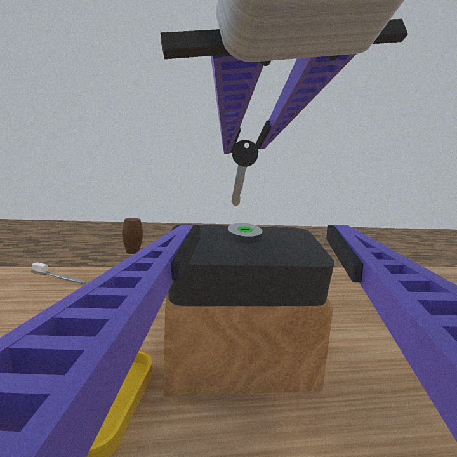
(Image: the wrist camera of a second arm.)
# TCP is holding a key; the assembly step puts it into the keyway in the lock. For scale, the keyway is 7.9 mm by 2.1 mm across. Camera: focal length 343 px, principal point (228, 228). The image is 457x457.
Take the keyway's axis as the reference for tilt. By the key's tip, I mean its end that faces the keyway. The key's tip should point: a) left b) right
b
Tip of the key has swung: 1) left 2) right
1
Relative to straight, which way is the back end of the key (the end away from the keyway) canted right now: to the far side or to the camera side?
Far side
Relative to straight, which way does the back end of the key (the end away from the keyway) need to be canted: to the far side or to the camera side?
Camera side
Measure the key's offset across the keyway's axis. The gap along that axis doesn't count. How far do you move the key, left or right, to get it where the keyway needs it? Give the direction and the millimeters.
10.2 mm right
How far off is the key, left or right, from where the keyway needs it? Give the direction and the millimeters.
10.2 mm left
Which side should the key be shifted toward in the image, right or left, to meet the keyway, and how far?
Right, 10.2 mm
